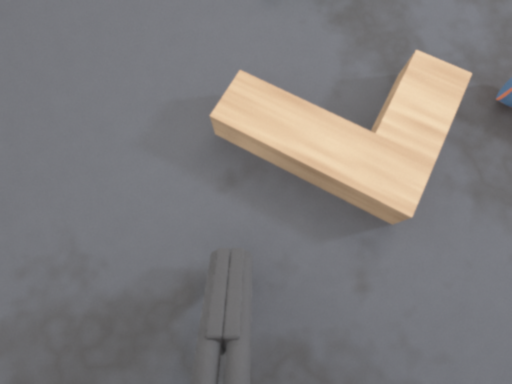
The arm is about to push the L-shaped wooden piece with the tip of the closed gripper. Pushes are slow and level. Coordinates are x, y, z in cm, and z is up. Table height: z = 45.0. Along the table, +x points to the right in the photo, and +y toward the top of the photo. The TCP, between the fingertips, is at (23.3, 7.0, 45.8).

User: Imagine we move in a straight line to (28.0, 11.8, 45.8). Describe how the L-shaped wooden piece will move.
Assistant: It slides along with almost no turn.

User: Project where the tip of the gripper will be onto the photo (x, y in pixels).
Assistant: (344, 140)

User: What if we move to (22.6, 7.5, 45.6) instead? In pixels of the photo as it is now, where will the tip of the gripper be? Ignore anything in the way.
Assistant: (213, 242)
